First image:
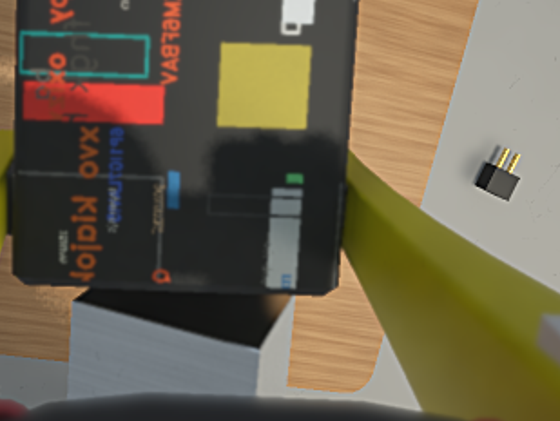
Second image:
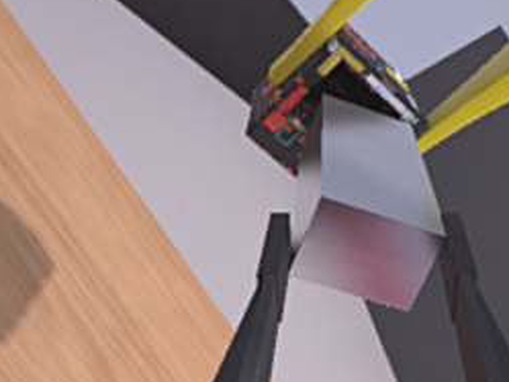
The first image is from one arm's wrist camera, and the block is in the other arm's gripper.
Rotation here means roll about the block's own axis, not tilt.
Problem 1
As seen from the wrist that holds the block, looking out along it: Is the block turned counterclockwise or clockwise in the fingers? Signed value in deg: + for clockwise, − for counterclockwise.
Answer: 21
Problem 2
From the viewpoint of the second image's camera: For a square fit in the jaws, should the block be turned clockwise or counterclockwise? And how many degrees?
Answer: Counterclockwise, 21 degrees
